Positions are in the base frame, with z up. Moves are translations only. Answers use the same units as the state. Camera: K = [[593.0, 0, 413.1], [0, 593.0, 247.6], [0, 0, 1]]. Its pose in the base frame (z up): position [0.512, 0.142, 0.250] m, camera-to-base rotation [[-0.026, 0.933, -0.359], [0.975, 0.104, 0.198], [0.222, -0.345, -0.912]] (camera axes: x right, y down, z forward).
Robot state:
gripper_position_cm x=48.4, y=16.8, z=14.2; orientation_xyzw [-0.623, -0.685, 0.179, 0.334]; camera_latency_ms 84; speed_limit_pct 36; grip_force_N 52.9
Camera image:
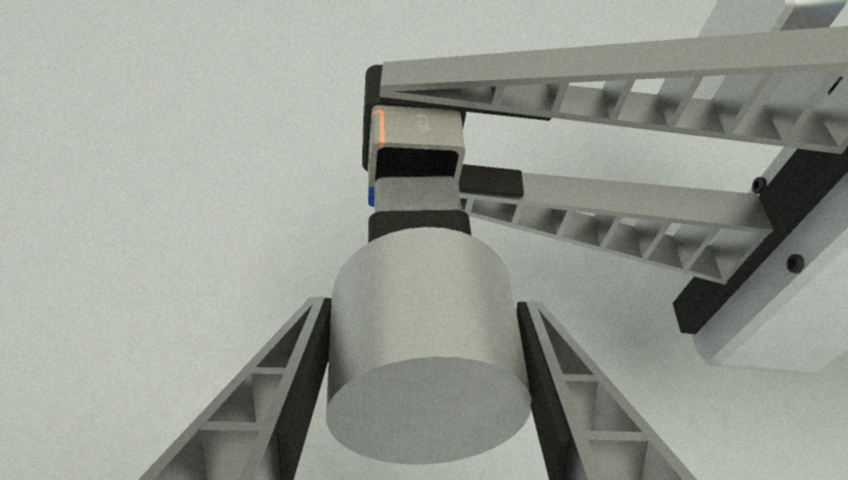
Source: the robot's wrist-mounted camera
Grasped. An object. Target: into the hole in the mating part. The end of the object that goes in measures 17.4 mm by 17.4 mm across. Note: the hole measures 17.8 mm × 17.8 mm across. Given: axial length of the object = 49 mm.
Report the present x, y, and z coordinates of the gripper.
x=48.4, y=16.8, z=14.2

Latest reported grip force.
52.9 N
